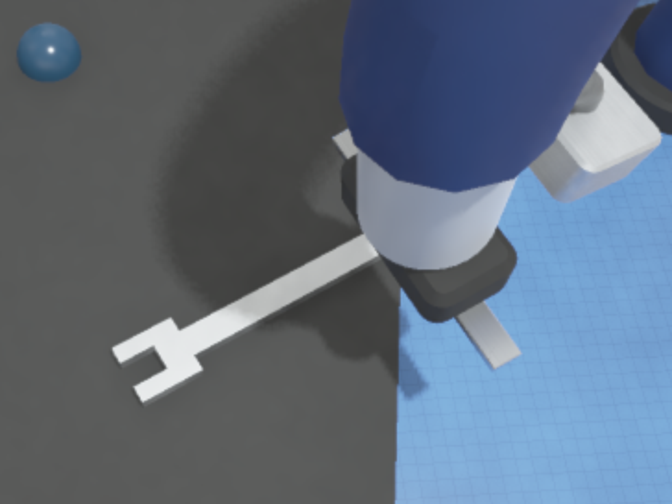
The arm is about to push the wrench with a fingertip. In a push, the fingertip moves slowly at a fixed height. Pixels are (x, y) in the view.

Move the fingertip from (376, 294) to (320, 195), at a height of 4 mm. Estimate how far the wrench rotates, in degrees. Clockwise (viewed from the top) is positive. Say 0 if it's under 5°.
-28

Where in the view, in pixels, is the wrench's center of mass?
(262, 305)

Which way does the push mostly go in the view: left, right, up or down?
up
